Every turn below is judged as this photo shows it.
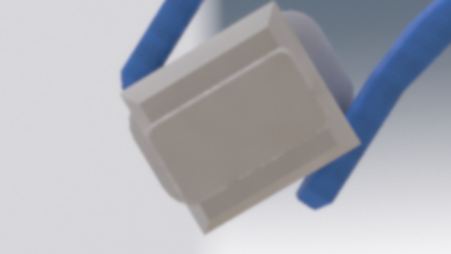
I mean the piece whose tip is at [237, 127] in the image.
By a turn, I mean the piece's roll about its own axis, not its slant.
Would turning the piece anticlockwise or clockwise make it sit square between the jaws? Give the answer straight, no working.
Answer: Anticlockwise
